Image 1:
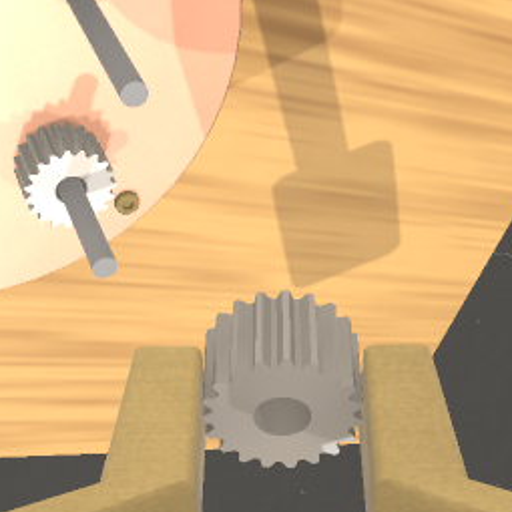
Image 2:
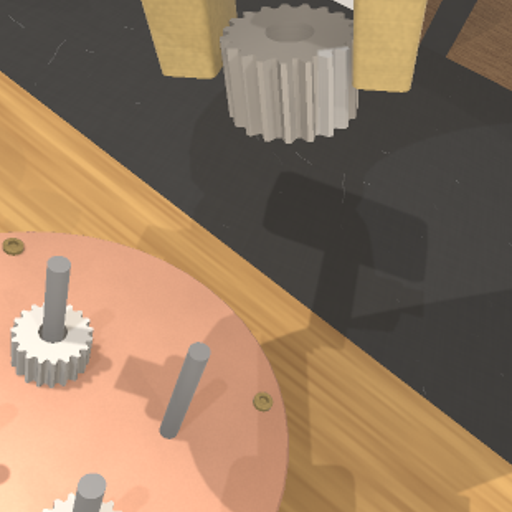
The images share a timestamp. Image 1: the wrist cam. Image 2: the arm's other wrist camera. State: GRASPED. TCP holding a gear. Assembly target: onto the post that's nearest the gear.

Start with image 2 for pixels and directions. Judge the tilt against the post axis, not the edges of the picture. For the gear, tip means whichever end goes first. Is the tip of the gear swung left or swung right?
It's swung right.
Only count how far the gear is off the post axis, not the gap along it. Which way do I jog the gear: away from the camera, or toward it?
toward
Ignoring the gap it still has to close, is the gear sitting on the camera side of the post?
No
